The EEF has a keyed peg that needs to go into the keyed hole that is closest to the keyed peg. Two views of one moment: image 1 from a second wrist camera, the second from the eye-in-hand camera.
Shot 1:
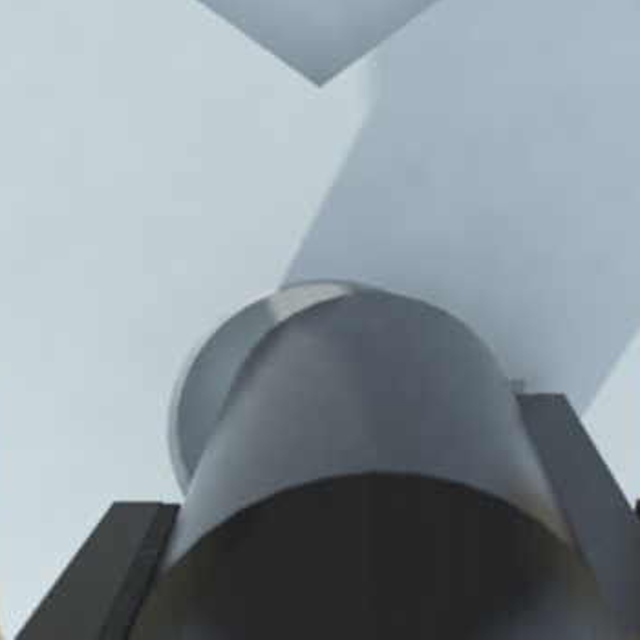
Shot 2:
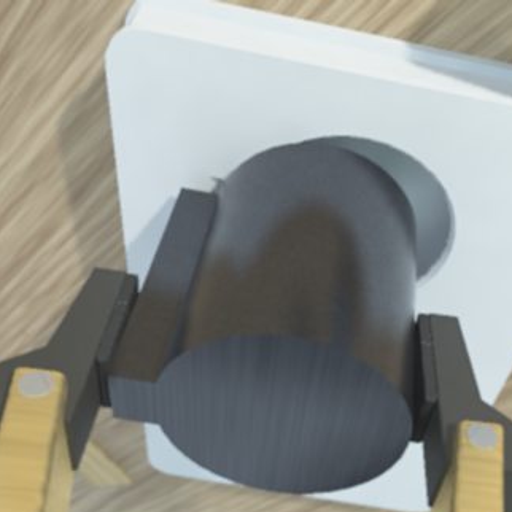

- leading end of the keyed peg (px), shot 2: (315, 233)

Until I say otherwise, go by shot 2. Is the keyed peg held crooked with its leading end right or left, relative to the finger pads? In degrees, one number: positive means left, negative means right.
-3

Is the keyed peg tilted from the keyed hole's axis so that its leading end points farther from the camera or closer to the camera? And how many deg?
2° farther
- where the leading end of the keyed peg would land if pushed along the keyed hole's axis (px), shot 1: (370, 427)
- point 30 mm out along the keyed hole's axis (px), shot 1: (313, 546)
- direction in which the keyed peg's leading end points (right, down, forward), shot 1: [-0.07, -0.17, 0.98]
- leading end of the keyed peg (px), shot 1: (370, 435)
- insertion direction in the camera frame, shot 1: [-0.07, -0.13, 0.99]
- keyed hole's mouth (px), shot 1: (325, 431)
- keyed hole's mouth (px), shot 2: (348, 230)
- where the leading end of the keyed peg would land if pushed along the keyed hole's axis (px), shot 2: (317, 225)
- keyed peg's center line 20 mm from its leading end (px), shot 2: (303, 301)

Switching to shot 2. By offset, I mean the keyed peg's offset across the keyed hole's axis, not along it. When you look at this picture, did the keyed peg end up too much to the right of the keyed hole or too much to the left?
left

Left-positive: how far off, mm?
6.4 mm

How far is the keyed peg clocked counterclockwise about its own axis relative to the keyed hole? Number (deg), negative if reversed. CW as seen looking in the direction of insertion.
0
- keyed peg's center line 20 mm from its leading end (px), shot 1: (372, 513)
